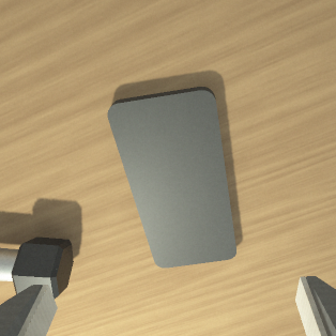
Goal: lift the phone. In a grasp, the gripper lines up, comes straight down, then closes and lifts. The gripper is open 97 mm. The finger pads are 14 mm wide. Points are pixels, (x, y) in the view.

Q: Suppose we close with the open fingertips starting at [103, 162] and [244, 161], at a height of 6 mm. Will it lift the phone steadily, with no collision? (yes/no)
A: yes
